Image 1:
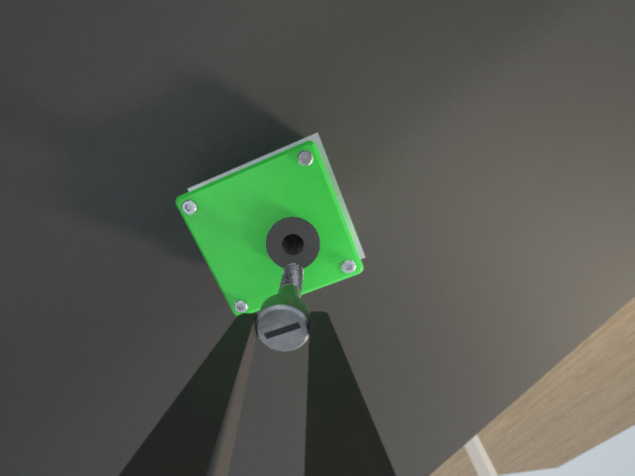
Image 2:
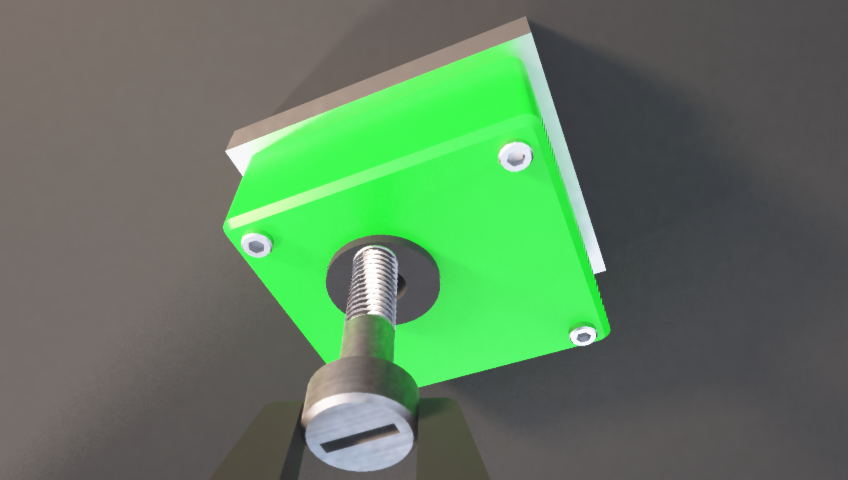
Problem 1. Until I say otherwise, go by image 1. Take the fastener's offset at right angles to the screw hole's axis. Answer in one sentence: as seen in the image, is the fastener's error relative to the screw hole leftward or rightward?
Its error is rightward.

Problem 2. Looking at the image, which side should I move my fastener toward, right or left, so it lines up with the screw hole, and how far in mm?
Left, 2.9 mm

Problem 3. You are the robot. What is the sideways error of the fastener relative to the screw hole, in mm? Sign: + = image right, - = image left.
+2.9 mm

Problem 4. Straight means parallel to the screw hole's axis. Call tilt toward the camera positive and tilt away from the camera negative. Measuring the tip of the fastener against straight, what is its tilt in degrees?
+4°

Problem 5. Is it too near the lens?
No

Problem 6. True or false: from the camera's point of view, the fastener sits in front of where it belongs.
False

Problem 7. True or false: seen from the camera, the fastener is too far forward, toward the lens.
False
